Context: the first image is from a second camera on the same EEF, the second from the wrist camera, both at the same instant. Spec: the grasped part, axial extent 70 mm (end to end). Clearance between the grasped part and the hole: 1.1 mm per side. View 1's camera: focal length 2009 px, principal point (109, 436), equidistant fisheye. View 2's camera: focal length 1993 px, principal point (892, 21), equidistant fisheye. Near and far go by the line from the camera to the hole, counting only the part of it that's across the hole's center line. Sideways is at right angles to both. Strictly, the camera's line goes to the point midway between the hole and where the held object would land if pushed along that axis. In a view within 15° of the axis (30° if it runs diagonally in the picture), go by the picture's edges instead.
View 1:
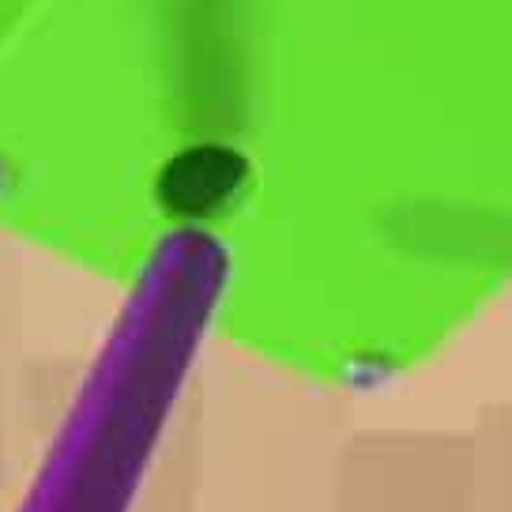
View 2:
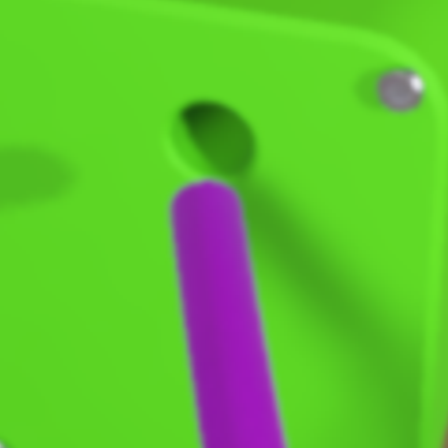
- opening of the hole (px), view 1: (208, 187)
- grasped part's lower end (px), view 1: (190, 262)
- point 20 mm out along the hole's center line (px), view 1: (225, 322)
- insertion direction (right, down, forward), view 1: [-0.04, -0.72, 0.70]
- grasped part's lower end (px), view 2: (205, 210)
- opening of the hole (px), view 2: (210, 143)
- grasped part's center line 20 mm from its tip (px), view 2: (223, 329)
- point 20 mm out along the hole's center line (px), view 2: (157, 245)
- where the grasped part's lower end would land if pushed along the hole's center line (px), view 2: (237, 145)
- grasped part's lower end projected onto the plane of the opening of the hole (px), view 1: (181, 177)

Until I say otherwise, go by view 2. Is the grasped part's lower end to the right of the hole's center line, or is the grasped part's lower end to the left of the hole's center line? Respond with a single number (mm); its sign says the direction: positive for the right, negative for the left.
3

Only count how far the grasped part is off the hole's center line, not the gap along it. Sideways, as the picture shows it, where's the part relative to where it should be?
Too far right

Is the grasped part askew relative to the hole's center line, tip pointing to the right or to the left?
left

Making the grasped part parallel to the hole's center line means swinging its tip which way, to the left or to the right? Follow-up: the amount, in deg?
19° right

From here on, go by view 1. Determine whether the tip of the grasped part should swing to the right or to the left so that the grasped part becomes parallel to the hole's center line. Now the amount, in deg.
15° left

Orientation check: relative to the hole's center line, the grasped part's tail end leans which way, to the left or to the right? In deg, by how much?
15° left
